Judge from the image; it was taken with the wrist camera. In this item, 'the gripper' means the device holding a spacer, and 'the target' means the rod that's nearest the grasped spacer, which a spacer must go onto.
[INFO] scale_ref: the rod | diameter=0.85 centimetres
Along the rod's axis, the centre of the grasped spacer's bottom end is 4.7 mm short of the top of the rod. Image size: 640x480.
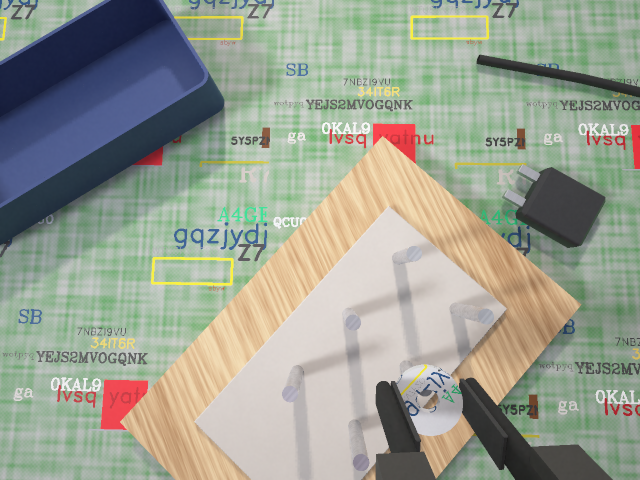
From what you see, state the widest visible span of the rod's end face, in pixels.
17 px
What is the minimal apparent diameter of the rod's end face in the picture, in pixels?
16 px
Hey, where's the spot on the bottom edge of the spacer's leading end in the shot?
(427, 431)
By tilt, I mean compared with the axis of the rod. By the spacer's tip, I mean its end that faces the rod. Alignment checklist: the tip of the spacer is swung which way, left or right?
right
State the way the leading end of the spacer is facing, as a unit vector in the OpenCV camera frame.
[0.13, 0.07, 0.99]
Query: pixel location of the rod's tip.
(424, 388)
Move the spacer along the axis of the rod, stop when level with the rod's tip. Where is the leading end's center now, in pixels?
(424, 394)
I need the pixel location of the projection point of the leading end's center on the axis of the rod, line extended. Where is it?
(427, 391)
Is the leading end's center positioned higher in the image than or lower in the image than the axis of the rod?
lower
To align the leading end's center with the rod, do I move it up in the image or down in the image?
up
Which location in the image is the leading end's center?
(426, 397)
